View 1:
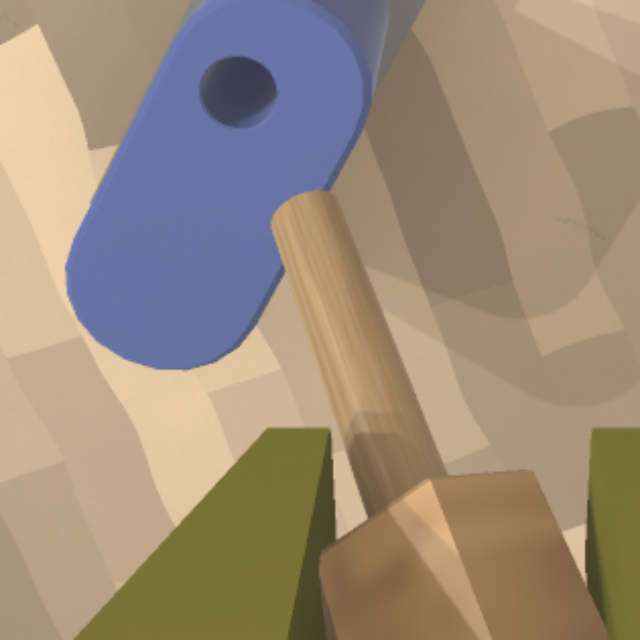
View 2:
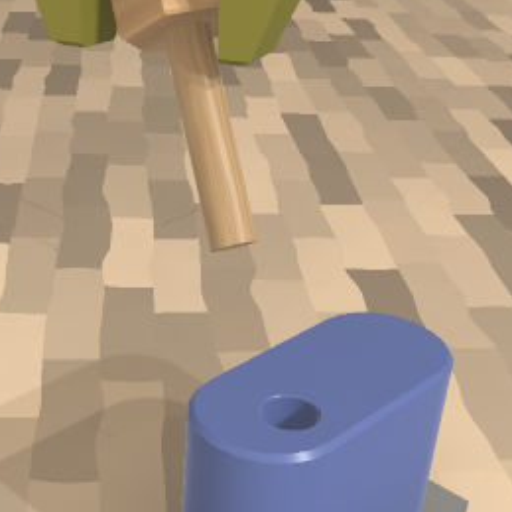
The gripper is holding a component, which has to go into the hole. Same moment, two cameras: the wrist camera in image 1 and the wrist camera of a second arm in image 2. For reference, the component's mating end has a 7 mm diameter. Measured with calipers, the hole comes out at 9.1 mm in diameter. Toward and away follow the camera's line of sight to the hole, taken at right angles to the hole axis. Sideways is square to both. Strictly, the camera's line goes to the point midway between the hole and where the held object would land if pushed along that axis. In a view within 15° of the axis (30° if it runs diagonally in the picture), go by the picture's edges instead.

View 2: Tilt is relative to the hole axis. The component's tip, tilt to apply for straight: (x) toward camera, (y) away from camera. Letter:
y
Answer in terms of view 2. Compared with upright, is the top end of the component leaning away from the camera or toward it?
away
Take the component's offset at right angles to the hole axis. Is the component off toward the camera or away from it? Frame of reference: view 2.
away
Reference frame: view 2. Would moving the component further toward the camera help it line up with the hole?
Yes
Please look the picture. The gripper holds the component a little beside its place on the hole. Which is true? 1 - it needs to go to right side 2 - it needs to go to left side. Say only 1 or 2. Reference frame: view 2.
1
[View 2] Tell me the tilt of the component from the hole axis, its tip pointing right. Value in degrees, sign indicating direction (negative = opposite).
18
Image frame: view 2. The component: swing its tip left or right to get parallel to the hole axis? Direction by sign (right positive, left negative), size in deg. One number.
-18
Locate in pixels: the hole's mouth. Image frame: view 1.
(238, 93)
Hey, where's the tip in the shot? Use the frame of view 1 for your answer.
(305, 215)
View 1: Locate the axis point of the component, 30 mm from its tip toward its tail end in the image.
(413, 510)
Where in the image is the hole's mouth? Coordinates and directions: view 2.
(289, 411)
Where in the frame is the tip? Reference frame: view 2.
(234, 246)
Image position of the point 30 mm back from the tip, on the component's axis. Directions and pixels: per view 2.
(189, 45)
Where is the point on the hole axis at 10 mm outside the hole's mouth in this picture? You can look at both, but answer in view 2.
(296, 356)
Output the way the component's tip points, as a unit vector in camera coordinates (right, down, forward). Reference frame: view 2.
[0.22, 0.98, 0.02]
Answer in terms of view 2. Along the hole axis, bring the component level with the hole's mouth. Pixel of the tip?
(223, 388)
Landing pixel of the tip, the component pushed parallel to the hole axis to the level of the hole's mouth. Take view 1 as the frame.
(334, 114)
